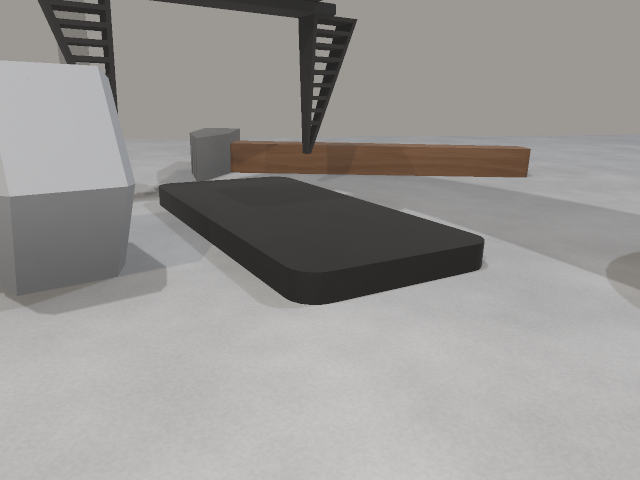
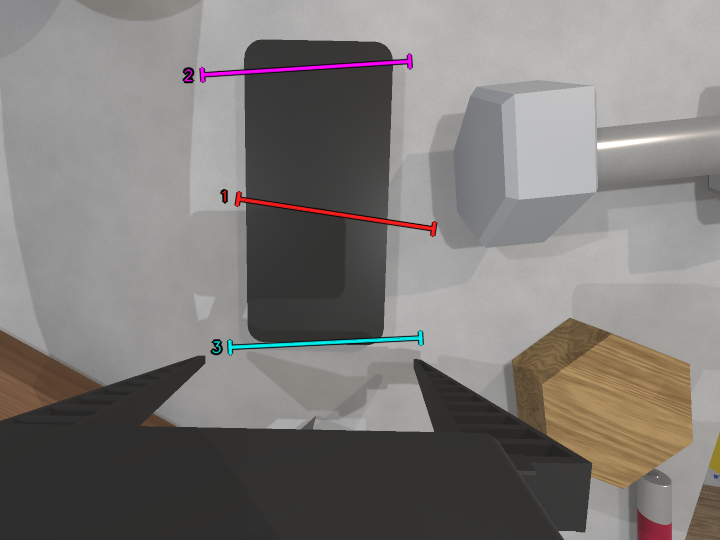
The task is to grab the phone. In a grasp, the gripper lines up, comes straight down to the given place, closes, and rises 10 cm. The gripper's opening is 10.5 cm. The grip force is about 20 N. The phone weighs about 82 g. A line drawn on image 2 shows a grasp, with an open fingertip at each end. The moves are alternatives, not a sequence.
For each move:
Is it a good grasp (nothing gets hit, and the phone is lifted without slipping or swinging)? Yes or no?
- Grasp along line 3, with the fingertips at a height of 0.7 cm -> No
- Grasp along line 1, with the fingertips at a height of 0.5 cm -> No
